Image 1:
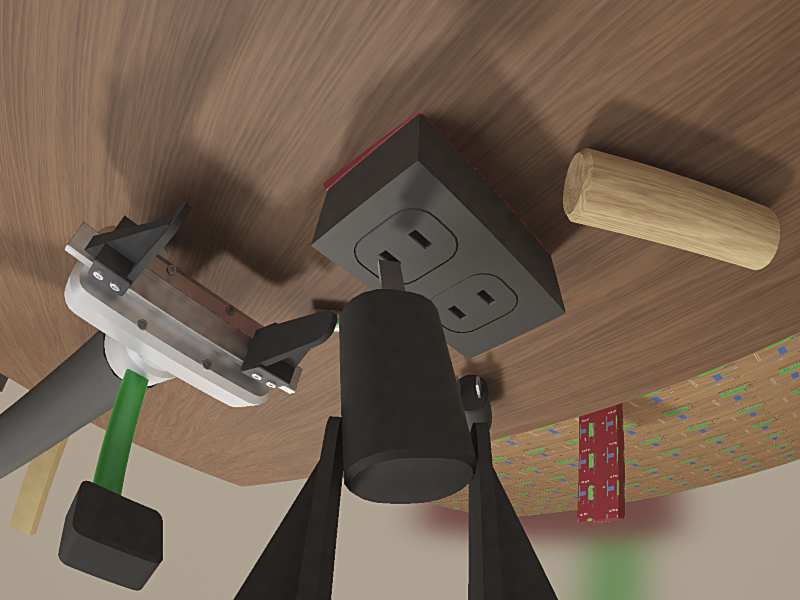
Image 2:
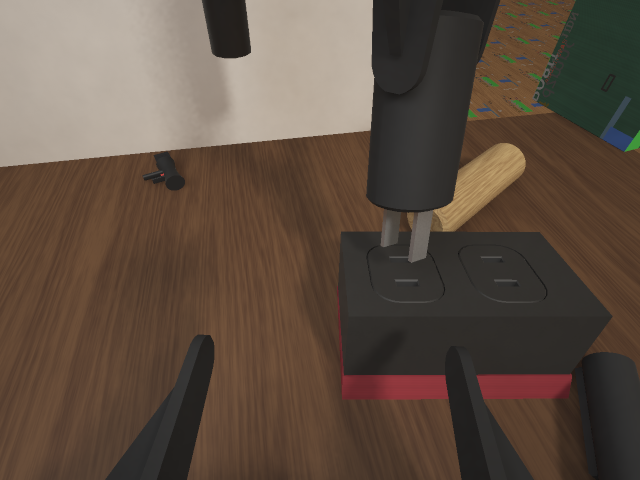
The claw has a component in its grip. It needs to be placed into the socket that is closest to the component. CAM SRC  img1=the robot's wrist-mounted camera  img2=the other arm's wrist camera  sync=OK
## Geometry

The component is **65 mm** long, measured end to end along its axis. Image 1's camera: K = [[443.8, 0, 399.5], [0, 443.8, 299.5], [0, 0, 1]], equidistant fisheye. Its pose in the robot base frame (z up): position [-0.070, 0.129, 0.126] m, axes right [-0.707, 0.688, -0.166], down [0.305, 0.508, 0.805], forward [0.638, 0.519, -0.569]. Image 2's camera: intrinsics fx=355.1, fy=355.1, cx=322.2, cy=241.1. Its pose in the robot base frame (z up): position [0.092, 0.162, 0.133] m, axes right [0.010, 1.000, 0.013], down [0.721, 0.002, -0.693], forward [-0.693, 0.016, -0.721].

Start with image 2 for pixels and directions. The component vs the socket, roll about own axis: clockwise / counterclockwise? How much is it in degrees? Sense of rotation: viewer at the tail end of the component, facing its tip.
Counterclockwise, 32°
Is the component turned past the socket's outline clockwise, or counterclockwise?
counterclockwise
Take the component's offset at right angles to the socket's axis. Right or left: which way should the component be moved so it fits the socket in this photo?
right
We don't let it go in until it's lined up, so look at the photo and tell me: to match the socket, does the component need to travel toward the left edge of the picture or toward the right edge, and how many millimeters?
Toward the right edge, 1.6 mm
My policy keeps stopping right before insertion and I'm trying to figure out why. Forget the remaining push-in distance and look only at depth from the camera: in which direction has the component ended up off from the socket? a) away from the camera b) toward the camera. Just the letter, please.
b
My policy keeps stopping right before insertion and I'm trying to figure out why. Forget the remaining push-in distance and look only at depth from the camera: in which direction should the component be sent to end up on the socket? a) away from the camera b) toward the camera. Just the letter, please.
a
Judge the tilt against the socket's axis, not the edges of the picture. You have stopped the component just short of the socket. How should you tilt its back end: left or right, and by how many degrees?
Right, 3°
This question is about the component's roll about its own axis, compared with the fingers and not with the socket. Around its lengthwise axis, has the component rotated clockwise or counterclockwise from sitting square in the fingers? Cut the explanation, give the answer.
Clockwise
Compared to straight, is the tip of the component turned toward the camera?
Yes
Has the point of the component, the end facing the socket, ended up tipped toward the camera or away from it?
Toward the camera
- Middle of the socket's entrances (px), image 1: (405, 249)
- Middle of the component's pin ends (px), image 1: (383, 279)
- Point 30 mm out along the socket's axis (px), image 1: (400, 325)
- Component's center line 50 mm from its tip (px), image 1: (403, 421)
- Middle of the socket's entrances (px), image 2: (403, 270)
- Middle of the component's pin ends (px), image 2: (402, 252)
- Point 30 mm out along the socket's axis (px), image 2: (418, 197)
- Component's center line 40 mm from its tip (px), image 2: (418, 123)
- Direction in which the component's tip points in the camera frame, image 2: [-0.02, 0.91, 0.41]
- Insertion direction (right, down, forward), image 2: [-0.01, 0.80, 0.60]
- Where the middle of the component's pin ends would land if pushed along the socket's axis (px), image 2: (397, 280)
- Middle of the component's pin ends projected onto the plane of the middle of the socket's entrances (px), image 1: (386, 251)
